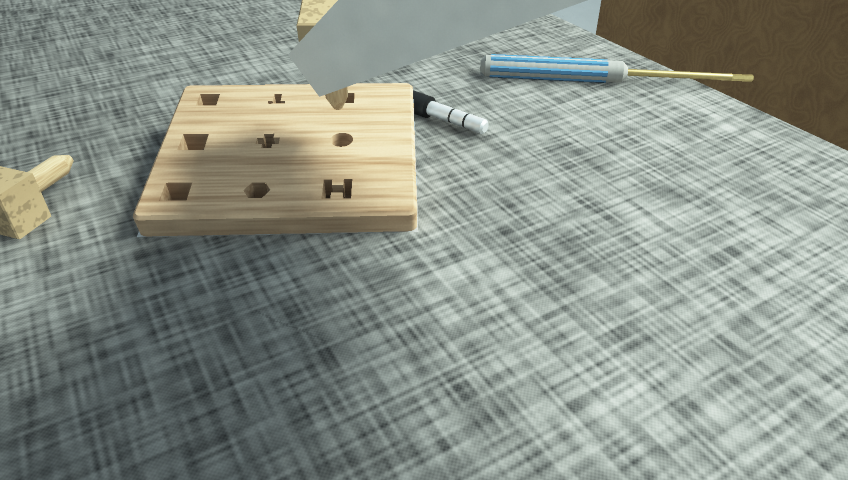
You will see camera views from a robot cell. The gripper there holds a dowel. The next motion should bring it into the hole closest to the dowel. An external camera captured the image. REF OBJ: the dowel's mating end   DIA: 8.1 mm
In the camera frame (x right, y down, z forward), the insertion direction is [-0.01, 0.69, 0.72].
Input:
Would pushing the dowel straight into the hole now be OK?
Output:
Yes. It's lined up and straight, so guide it straight in.
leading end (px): [338, 107]
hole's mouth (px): [341, 139]
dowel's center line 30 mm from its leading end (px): [329, 30]
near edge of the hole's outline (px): [342, 146]
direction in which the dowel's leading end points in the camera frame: [-0.01, 0.69, 0.72]
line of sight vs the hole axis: 53°
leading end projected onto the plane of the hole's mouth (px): [341, 139]
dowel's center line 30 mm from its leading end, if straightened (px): [329, 30]
